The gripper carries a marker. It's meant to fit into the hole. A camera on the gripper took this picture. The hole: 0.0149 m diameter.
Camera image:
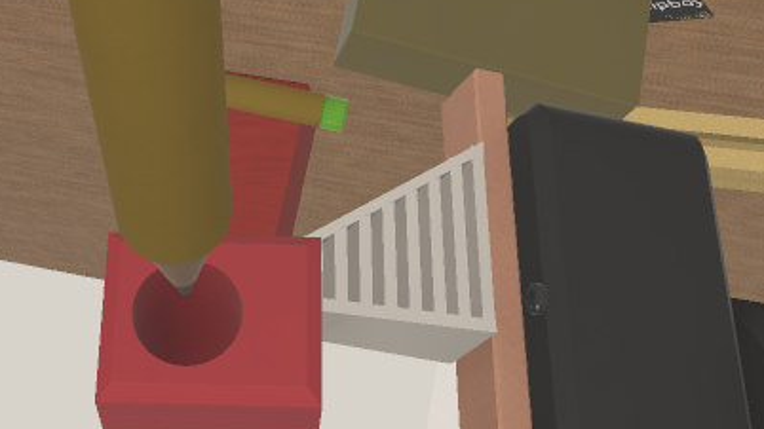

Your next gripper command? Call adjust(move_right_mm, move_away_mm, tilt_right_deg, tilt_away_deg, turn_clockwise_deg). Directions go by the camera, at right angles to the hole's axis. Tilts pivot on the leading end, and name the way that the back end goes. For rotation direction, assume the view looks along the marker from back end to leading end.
adjust(0.0, 0.0, 1, 0, 0)
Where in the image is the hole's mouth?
[187, 312]
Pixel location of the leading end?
[185, 290]
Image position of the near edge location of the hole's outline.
[192, 365]
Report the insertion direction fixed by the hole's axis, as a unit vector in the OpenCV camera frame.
[0.01, 0.54, 0.84]
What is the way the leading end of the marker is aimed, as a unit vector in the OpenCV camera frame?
[0.03, 0.54, 0.84]
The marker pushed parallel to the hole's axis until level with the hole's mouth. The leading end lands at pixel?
[187, 312]
